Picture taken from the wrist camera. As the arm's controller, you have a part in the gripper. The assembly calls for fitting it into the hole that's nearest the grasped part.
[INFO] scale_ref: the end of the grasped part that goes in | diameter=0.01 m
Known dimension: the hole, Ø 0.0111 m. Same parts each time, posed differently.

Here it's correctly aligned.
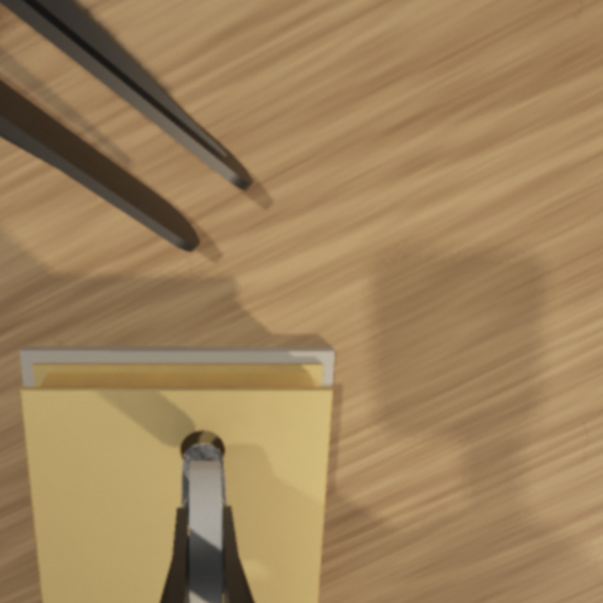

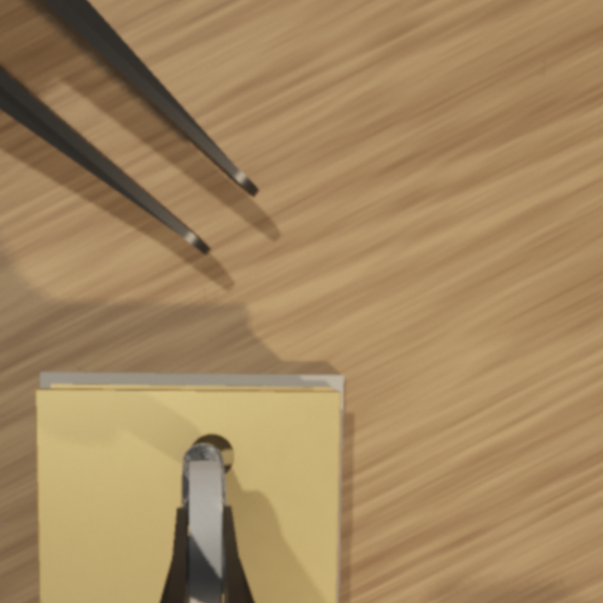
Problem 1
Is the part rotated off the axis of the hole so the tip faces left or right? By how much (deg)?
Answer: left, 3°
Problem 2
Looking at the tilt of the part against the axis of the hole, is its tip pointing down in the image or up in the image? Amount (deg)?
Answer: up, 19°
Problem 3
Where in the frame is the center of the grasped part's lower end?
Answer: (202, 461)
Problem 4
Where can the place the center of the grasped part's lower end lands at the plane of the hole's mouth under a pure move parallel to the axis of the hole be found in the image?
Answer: (203, 458)
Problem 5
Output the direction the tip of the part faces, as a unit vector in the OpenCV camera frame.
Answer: [-0.09, -0.42, 0.90]
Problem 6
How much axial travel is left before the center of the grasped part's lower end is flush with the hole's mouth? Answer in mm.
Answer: Can't tell exactly when looking along the axis: roughly 0 to 8 mm. A side view would help.

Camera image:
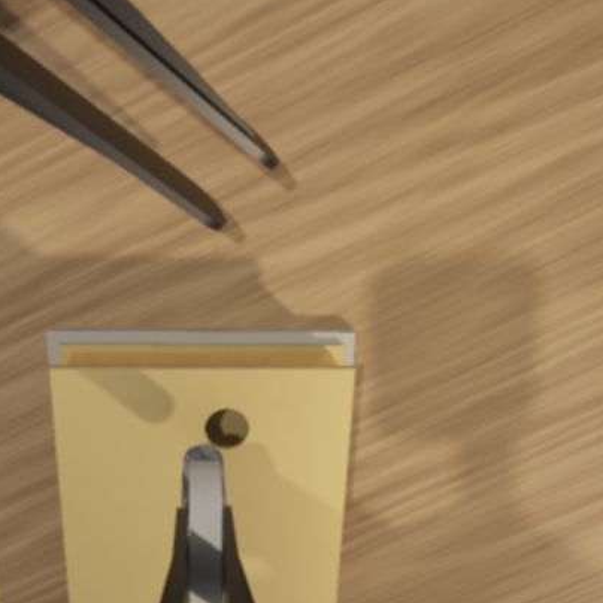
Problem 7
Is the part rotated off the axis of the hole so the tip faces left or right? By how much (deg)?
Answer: 0°
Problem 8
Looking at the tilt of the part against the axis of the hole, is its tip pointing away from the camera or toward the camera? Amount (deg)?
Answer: 0°
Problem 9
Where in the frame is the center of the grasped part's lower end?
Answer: (202, 461)
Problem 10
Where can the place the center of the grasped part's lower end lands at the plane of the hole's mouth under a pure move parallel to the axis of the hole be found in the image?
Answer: (202, 442)
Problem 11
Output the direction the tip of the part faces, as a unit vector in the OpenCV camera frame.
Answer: [-0.09, -0.42, 0.90]
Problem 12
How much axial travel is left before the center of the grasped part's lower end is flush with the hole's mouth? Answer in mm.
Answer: 9.9 mm

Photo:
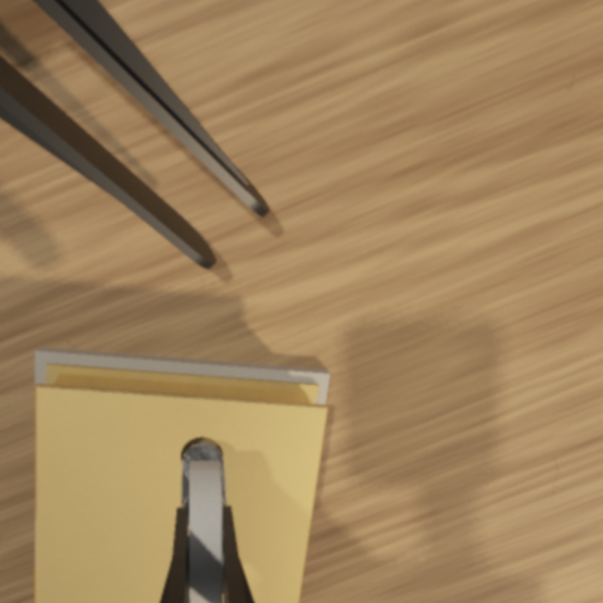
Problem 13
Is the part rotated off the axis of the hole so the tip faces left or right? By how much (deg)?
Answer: 0°
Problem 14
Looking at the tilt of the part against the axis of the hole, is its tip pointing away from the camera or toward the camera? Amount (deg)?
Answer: toward, 2°
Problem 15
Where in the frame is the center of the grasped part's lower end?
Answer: (202, 461)
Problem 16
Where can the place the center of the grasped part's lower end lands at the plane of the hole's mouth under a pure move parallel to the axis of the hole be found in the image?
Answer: (201, 434)
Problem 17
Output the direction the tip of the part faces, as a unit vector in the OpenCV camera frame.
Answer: [-0.09, -0.42, 0.90]
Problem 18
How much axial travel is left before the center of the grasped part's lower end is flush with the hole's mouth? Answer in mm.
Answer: 16.1 mm

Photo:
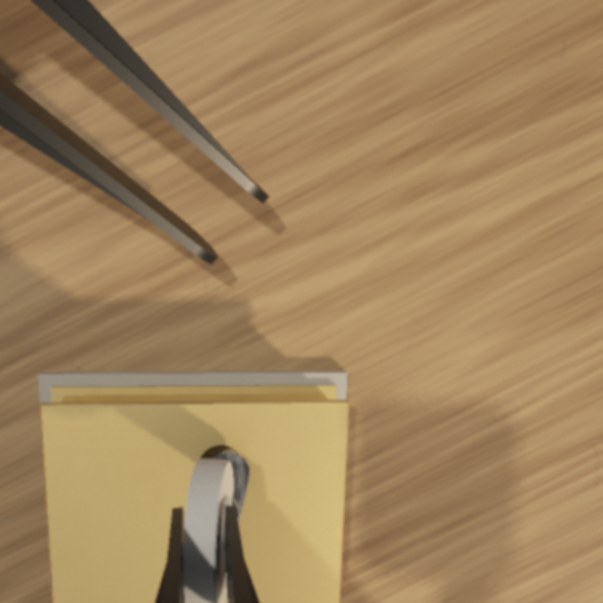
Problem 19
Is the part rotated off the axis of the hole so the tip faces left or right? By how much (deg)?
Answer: right, 11°
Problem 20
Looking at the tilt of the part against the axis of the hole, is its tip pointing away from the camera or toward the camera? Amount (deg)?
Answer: toward, 3°
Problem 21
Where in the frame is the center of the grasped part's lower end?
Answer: (230, 469)
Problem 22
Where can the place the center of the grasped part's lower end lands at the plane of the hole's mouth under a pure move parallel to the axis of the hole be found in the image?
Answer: (229, 464)
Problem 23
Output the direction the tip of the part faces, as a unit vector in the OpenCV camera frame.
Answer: [0.07, -0.35, 0.93]
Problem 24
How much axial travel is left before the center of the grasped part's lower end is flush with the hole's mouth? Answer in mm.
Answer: 3.8 mm

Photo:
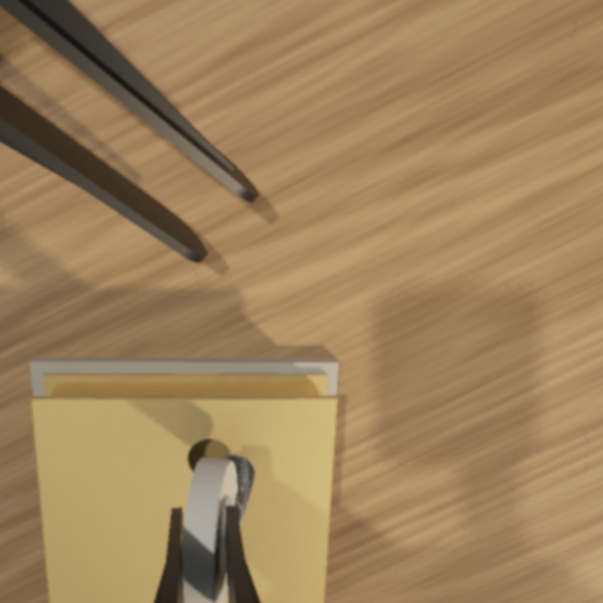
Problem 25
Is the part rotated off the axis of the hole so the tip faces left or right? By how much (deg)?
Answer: right, 11°
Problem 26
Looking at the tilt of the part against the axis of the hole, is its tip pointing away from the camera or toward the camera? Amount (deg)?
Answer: away, 5°
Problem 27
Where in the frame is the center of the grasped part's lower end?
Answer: (235, 472)
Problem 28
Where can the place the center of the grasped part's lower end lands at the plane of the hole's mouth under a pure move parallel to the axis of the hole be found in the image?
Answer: (233, 458)
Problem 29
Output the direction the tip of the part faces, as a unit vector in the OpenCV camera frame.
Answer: [0.10, -0.32, 0.94]
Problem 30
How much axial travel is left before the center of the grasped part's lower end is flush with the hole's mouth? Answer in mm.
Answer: 7.7 mm

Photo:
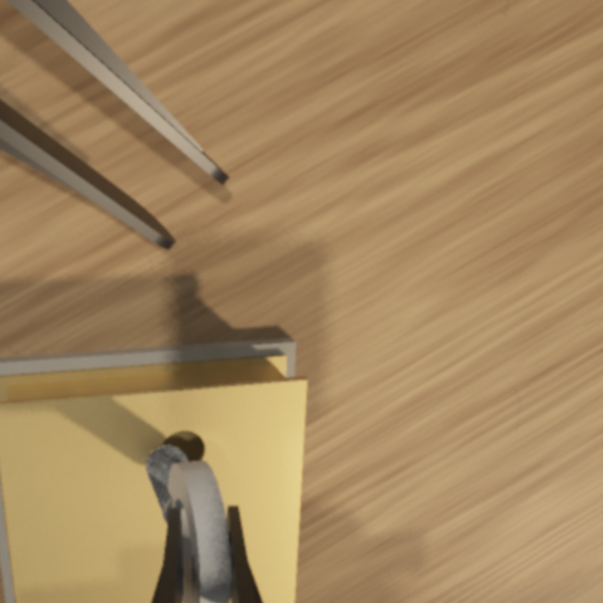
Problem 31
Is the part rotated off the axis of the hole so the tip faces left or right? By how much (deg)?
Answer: 0°
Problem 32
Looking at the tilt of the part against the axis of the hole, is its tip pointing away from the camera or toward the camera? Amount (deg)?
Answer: 0°
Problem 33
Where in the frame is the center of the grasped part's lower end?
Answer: (165, 463)
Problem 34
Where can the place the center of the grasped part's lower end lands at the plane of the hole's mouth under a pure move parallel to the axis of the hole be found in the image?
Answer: (163, 457)
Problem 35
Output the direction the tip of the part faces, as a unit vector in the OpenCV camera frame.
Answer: [-0.30, -0.41, 0.86]
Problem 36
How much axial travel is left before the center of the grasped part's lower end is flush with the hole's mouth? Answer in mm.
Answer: 2.9 mm

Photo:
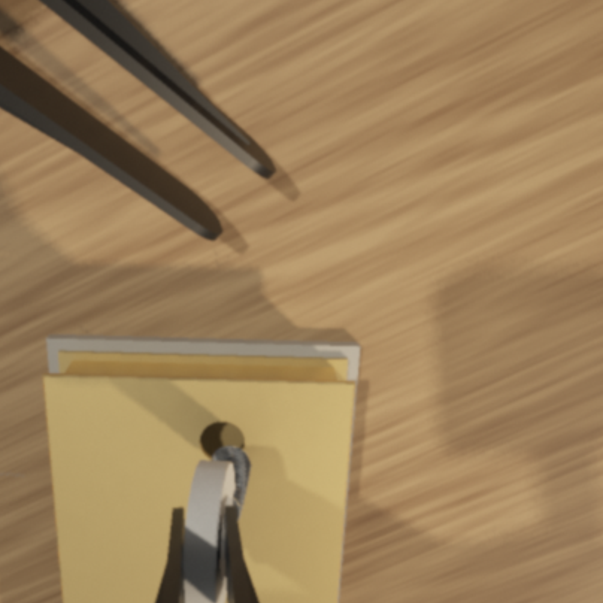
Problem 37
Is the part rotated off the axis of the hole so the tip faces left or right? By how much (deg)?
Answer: right, 5°
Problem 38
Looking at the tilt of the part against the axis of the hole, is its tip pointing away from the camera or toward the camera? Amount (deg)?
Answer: 0°
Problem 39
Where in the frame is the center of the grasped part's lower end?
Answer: (231, 463)
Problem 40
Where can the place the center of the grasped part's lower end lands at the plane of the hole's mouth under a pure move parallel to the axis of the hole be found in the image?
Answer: (231, 453)
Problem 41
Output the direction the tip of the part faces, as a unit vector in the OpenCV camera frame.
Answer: [0.08, -0.40, 0.91]
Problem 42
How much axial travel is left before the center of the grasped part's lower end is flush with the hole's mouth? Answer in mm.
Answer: 5.3 mm
